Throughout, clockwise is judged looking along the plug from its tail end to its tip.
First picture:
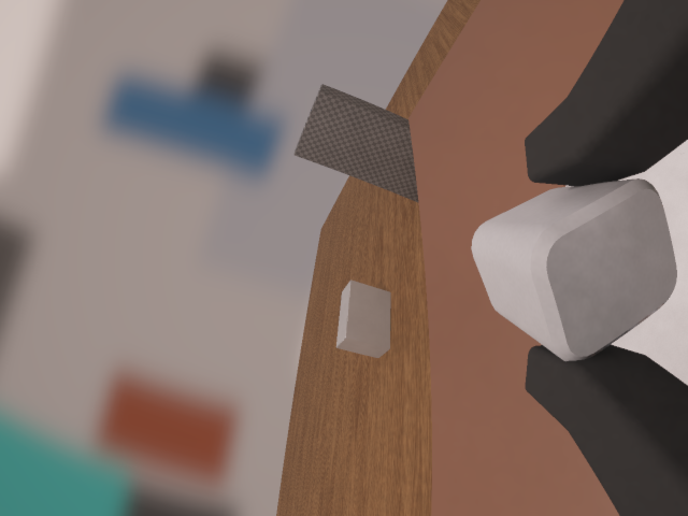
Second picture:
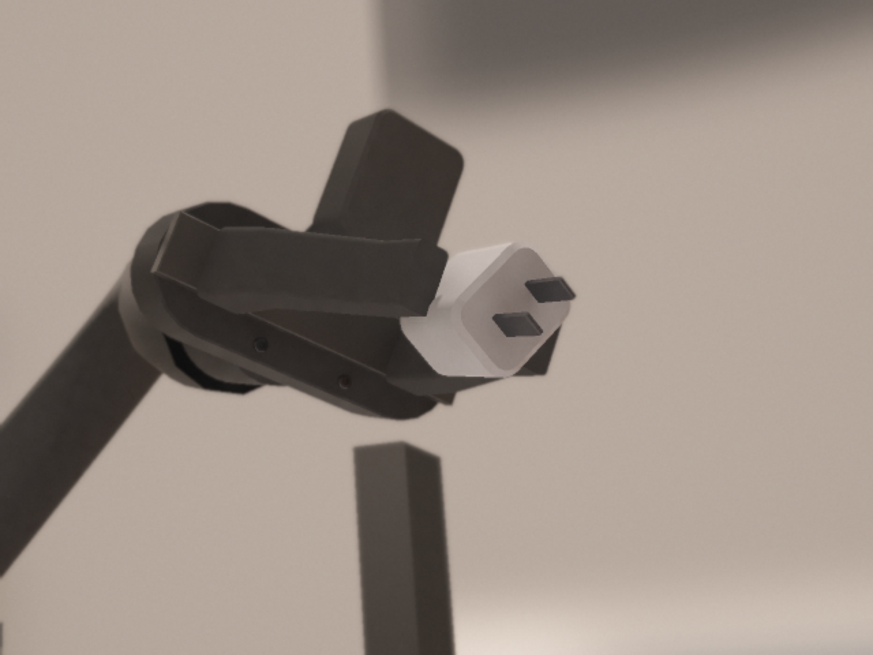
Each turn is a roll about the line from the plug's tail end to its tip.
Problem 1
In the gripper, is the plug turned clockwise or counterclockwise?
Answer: counterclockwise
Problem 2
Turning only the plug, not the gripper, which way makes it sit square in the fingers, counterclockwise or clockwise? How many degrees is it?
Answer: 25° clockwise
